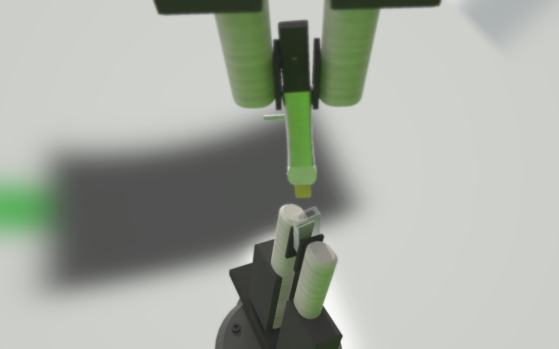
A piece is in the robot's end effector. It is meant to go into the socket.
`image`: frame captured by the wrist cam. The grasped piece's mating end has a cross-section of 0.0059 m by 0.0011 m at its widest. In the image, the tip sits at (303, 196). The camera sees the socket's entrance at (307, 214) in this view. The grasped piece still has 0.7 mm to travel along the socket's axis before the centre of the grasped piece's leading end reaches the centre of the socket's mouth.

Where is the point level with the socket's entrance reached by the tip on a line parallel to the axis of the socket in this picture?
(303, 197)
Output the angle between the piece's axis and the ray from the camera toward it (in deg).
43 degrees
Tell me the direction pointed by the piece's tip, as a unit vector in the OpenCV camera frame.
[0.09, 0.73, 0.68]
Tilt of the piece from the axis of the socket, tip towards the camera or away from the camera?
towards
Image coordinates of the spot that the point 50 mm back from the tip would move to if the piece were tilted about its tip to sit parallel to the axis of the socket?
(304, 88)
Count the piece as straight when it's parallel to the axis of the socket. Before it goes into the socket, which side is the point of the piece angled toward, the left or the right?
It's angled toward the right.
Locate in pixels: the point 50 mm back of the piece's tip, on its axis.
(296, 81)
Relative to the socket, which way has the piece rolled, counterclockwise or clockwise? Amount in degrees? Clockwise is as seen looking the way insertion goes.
clockwise, 27 degrees
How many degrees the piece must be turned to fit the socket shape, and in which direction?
27° counterclockwise
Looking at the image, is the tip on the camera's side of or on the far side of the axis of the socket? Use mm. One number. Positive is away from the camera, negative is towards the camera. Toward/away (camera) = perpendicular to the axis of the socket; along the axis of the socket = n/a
+8.1
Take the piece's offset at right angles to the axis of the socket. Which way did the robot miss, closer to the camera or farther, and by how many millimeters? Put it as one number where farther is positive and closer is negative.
+8.1 mm
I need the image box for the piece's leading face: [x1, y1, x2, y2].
[296, 195, 310, 198]
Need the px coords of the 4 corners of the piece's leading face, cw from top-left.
(296, 195), (310, 195), (310, 197), (296, 198)
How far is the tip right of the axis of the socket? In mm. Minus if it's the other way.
-1.5
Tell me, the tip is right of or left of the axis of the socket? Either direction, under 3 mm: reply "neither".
neither
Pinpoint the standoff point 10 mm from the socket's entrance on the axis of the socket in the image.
(307, 198)
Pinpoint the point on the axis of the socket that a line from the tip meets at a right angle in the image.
(307, 213)
